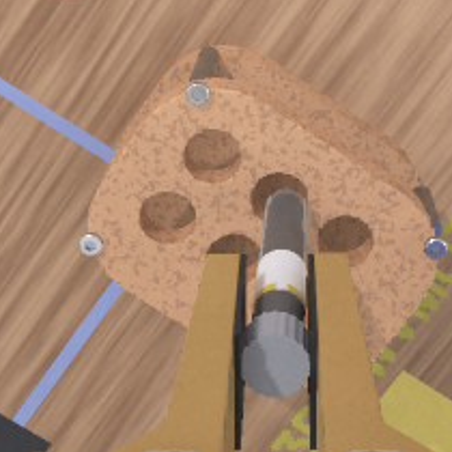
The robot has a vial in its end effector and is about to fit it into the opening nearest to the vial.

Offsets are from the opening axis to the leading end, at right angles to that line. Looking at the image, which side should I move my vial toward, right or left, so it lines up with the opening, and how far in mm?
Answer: Left, 1 mm
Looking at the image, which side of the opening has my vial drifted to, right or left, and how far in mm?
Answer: Right, 1 mm
